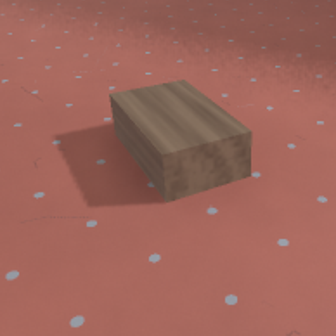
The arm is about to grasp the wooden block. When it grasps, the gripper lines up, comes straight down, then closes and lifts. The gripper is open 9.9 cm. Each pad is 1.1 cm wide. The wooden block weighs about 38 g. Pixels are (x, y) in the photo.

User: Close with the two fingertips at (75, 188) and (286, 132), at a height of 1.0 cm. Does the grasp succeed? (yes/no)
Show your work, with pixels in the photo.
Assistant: Way in: clear.
The fingers overlap it by 1.2 cm from their tips.
Width at the pads: 4.0 cm
Once gripped, the pads press on it head-on.
Weight: about 38 g
Center of mass: (176, 133), 2.2 cm horizontally from the middle of where it's gripped
The pads can hold that.
Answer: yes
